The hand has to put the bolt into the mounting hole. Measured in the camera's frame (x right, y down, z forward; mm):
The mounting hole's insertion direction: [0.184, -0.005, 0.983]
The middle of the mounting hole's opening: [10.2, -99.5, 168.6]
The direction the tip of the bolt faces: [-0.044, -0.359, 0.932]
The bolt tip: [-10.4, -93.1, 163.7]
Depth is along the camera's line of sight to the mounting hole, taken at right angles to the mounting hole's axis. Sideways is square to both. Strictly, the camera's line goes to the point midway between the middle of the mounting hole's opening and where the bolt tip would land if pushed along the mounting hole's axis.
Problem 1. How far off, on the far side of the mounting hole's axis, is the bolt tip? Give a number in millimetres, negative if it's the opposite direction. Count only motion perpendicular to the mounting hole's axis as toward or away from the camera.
-0.2
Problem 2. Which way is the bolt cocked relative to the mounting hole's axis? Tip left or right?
left
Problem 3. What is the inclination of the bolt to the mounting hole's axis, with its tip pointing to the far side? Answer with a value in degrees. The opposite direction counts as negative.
24
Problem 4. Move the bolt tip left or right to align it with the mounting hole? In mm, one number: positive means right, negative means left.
20.4
